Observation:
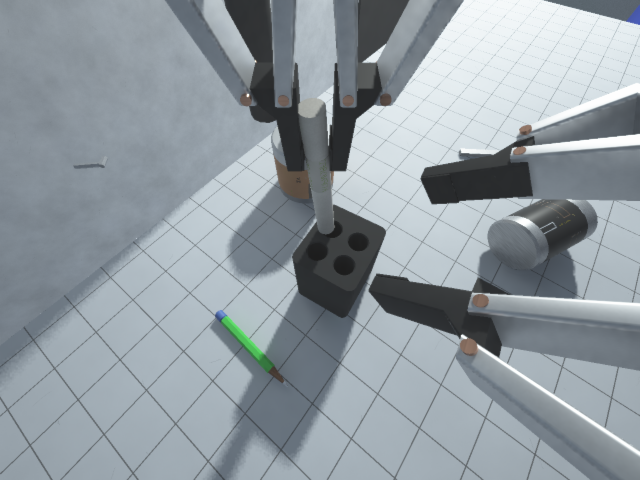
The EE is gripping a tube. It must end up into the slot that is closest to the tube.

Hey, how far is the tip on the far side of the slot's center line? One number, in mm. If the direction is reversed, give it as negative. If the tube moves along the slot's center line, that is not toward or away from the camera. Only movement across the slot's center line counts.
-0.7

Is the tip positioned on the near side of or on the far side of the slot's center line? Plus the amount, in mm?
Near side, 0.7 mm

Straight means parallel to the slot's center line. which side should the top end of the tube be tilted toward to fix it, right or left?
right

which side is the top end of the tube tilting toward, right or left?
left

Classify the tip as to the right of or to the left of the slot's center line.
Left

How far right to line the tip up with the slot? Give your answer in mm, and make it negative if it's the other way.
+4.9

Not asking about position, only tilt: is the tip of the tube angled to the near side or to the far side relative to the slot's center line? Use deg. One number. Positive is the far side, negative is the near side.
+4

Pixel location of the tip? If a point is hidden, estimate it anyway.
[326, 227]

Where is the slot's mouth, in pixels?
[332, 229]

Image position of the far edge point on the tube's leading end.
[326, 221]

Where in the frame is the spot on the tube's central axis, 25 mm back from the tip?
[323, 210]

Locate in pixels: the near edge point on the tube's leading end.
[325, 234]

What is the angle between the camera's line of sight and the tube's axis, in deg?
30 deg

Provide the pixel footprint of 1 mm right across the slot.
1.3

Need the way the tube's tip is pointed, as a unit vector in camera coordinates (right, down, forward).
[0.08, 0.45, 0.89]

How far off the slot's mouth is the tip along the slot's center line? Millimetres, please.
3.0 mm

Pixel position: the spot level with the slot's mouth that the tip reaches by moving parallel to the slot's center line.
[326, 229]
